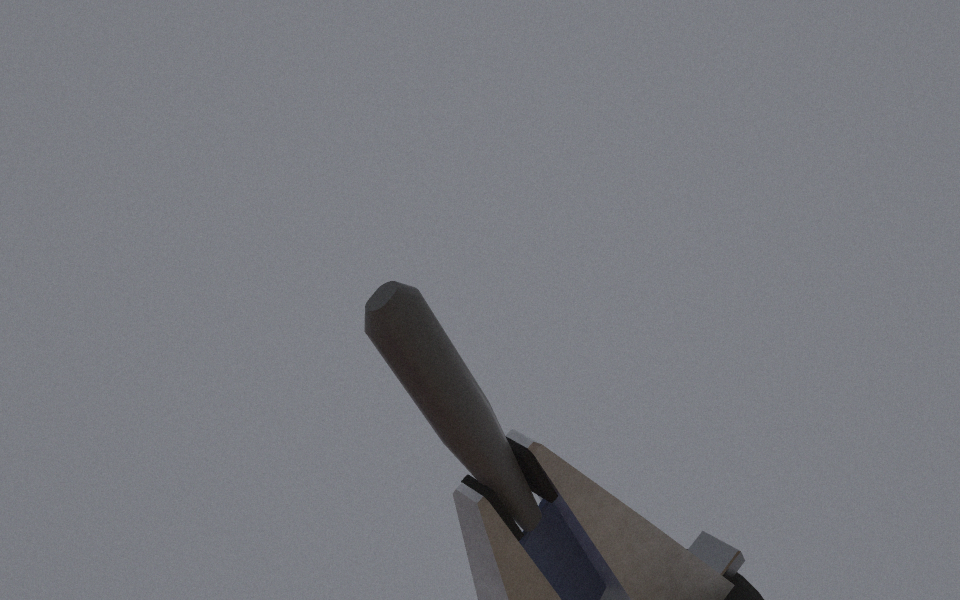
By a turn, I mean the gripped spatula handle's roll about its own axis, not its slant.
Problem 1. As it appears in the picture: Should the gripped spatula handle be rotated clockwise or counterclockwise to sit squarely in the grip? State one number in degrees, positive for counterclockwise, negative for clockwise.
-12

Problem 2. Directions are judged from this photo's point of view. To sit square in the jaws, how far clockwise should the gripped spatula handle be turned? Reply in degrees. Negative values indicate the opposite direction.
12

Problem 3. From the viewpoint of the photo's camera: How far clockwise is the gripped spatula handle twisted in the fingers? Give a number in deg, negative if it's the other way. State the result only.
-12

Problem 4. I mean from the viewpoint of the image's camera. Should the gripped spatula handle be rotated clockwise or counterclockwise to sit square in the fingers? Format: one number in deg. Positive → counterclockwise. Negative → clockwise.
-12
